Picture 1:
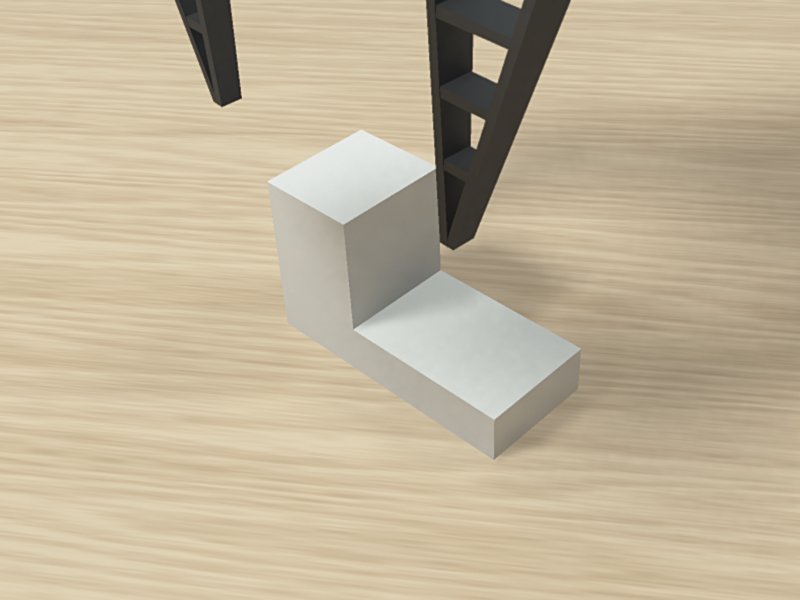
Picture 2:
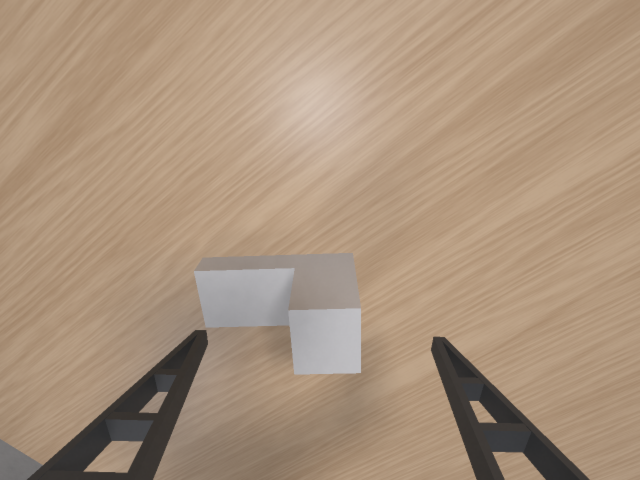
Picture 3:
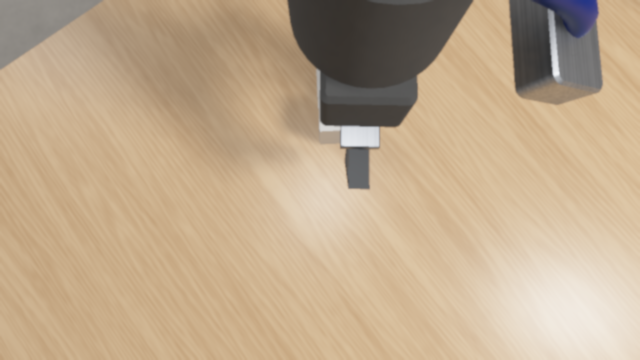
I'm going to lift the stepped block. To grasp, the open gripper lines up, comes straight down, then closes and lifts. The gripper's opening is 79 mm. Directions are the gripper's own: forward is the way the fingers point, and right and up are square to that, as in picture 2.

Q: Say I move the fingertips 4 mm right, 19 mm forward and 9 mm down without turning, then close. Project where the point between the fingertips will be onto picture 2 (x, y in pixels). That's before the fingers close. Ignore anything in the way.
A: (328, 327)

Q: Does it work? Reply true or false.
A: true

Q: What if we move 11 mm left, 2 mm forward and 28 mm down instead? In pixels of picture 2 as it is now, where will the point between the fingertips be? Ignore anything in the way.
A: (290, 394)

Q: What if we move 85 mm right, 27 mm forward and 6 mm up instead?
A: (528, 290)

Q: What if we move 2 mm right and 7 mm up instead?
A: (325, 325)

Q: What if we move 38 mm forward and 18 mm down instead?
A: (319, 316)

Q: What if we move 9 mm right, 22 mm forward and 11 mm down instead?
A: (340, 326)

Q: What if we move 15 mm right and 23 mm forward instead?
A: (357, 303)

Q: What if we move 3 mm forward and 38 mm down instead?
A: (317, 409)
